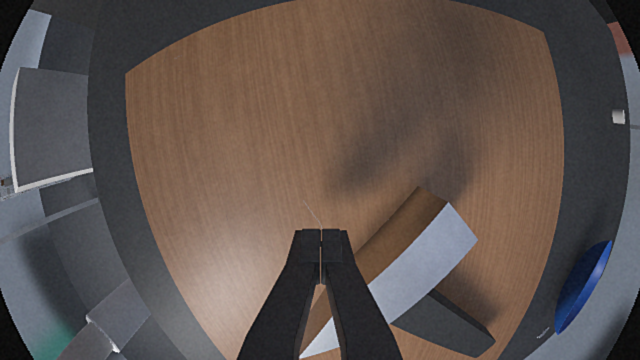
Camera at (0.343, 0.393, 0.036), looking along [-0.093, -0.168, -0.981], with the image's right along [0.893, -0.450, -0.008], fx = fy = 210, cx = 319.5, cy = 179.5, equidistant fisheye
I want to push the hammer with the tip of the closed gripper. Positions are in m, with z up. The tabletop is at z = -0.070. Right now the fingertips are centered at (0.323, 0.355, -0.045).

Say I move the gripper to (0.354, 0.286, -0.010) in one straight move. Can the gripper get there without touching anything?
No.

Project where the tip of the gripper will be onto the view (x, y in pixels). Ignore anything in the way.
(444, 351)

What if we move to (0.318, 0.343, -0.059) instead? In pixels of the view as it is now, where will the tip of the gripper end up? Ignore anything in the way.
(322, 251)
